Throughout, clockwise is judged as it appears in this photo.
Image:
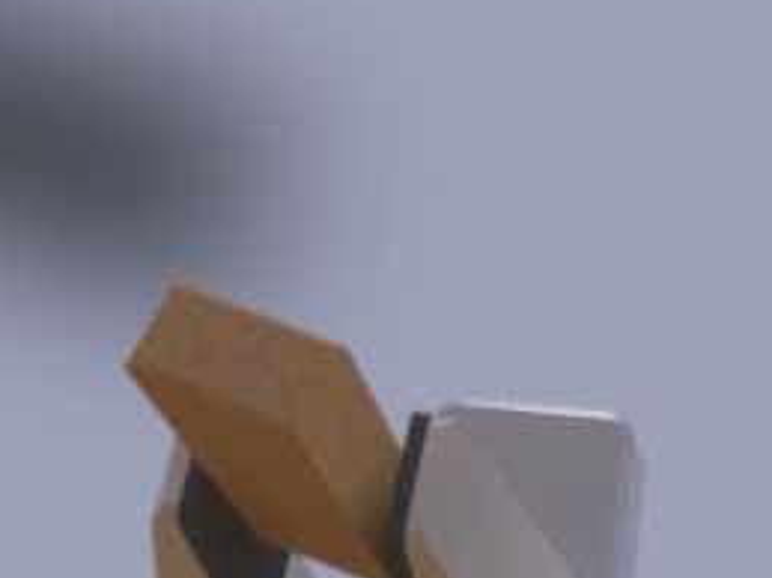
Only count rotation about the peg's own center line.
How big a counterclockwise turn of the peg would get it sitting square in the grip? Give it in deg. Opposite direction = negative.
16.8
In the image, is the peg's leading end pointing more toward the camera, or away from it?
Toward
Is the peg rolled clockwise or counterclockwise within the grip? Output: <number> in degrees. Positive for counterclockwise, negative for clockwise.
-16.8
